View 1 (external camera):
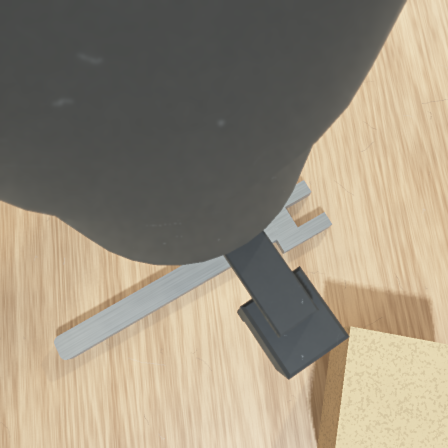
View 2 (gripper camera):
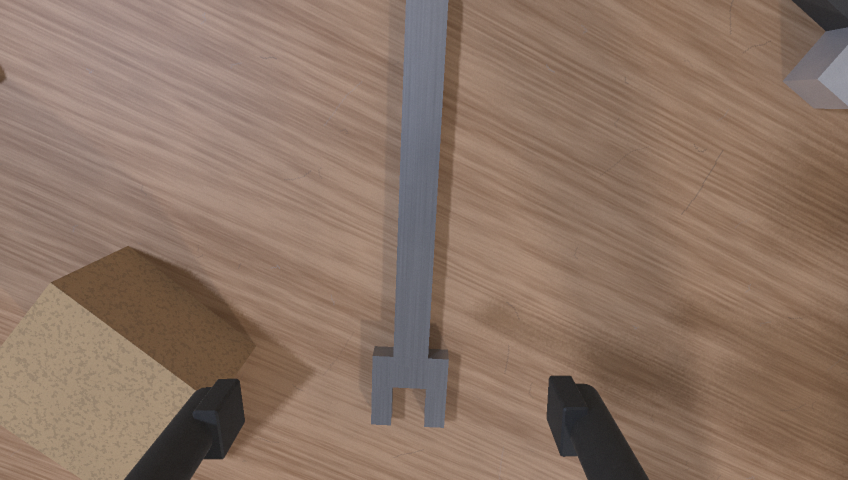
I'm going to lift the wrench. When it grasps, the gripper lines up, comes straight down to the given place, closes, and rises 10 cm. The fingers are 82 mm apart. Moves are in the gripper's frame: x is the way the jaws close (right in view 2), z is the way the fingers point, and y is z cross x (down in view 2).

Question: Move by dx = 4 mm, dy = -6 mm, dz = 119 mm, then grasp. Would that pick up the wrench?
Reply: Yes.

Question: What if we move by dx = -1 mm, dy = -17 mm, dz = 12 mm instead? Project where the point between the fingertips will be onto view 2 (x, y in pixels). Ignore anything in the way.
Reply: (390, 322)

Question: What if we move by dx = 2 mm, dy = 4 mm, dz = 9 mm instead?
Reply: (404, 392)

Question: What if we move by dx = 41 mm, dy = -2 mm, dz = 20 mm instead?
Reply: (531, 354)

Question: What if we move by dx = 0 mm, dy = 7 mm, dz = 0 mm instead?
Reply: (395, 419)

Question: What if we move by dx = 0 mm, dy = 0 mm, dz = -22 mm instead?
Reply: (388, 455)

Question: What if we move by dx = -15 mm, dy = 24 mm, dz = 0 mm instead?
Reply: (344, 474)

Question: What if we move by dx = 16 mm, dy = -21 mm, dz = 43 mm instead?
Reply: (446, 270)
